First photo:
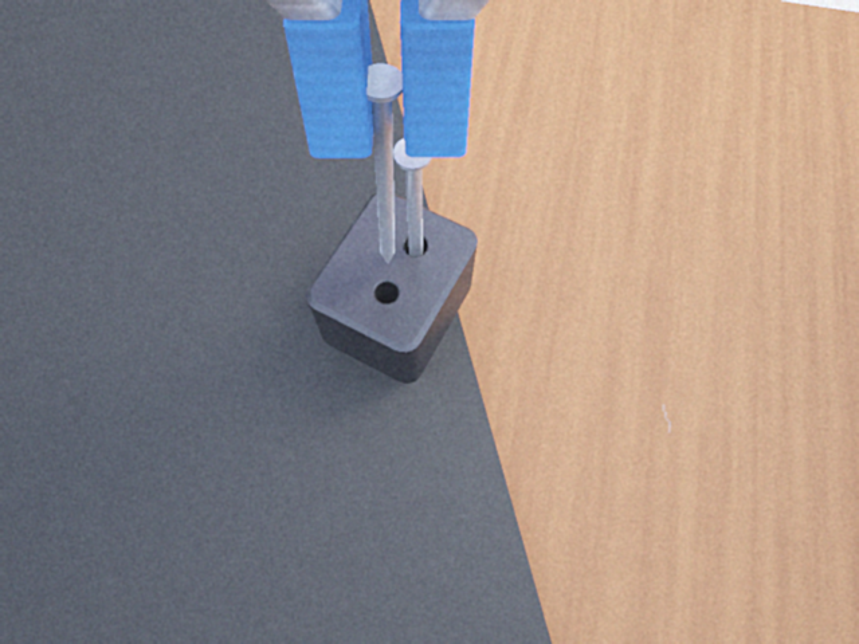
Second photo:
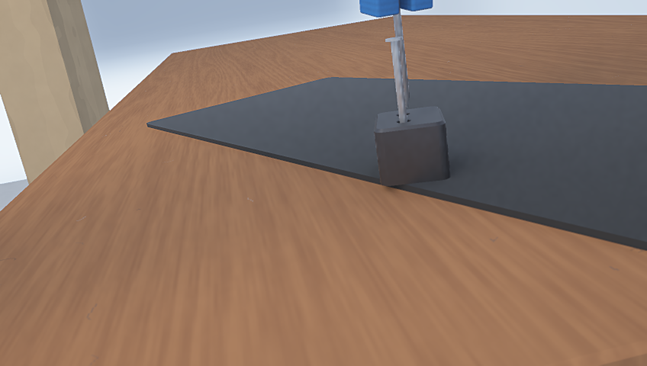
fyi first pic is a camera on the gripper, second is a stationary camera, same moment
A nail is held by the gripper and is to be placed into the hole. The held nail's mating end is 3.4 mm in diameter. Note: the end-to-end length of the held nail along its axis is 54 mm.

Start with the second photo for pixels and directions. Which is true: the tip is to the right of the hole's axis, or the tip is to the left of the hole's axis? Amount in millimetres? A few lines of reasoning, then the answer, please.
Tip at (407, 107), hole at (402, 114)
Gap along the axis ≈ 4.0 mm
Pushed straight in, it lands at (408, 116)
Its miss has a component of 5.2 px to the right
Scale that way ≈ 2.24 px/mm
Offset = 5.2 / 2.24 = 2.3 mm
=> Right, 2.3 mm

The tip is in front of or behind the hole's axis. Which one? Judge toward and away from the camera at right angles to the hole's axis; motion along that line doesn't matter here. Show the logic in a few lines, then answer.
The second photo: tip at (407, 107), hole at (402, 114)
The first photo: tip at (388, 262), hole at (386, 291)
Let g be the gap along the axis, d the offset away from the second photo's camera, and s the offset to the right in the second photo
s ≈ 2.3 mm
In the second photo it looks 2.9 mm out along the axis: 0.98 g + 0.2 d = 2.9
In the first photo it looks 6.7 mm out along the axis: 0.44 g - 0.72 d + 0.54 s = 6.7
Solving: g = 4.0 mm, d = -5.1 mm
=> In front

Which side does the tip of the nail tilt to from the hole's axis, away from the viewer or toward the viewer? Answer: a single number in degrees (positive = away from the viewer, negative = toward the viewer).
4
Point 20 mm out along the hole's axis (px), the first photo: (380, 249)
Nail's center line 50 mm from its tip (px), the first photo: (381, 99)
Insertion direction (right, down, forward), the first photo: [0.00, 0.39, 0.92]
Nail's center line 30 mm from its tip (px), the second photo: (399, 39)
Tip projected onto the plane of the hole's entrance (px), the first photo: (388, 270)
